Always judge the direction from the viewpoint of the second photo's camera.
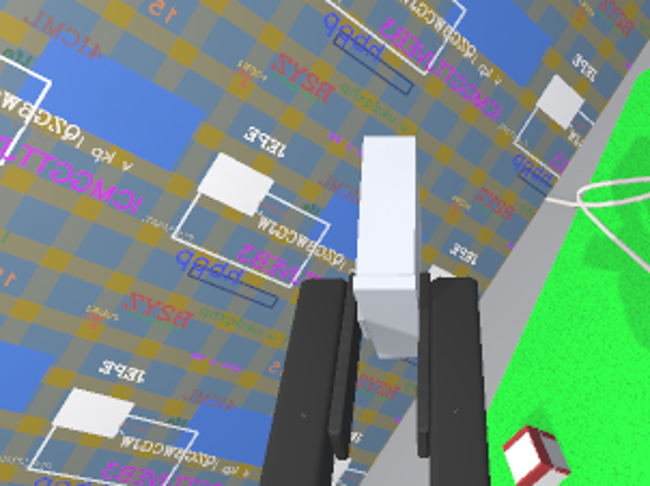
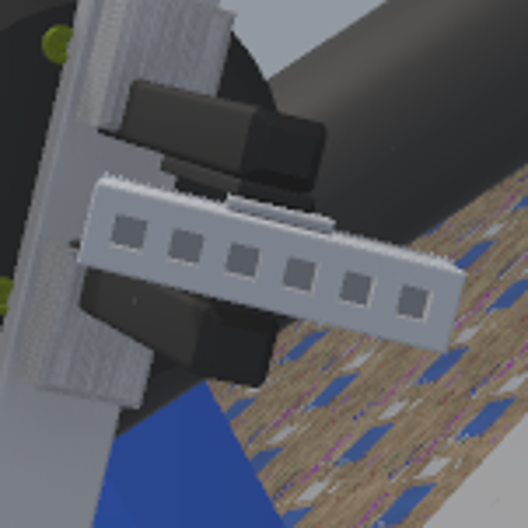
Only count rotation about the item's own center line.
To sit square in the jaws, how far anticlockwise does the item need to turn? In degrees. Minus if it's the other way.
0
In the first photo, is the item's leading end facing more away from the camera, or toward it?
Away
